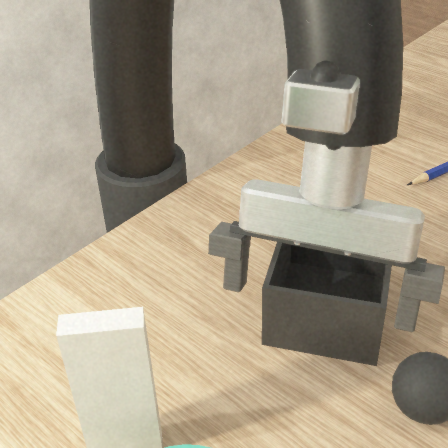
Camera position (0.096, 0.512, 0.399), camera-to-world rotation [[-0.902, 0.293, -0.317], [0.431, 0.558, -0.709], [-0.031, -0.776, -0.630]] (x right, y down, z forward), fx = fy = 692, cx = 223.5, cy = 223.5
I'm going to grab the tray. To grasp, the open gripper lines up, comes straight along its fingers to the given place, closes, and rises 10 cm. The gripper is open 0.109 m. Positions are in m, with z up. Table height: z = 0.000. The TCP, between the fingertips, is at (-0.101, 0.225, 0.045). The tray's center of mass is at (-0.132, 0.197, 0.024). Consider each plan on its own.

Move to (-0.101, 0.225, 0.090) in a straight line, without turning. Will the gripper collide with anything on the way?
No

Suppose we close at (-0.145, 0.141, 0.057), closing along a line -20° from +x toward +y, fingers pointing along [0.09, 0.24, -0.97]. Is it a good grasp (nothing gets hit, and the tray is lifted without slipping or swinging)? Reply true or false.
false

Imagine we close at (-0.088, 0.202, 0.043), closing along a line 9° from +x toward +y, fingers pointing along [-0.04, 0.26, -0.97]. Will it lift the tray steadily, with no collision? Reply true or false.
true

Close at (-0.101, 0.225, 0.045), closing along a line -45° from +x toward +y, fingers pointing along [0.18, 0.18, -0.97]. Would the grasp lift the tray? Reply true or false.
true
